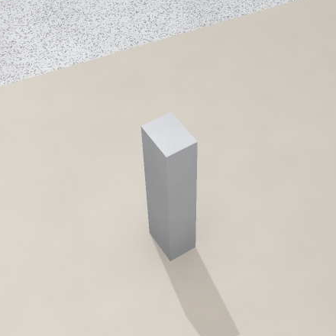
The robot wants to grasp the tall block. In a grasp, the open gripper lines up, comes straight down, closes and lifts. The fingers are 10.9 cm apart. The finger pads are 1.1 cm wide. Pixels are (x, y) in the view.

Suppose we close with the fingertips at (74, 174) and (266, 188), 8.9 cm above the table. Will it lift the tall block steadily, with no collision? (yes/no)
no
